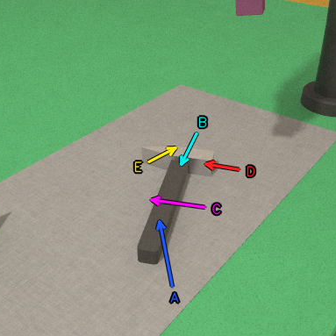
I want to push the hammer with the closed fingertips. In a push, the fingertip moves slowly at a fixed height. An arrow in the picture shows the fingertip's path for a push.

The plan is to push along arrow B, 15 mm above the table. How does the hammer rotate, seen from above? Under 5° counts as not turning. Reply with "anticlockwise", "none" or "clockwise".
none
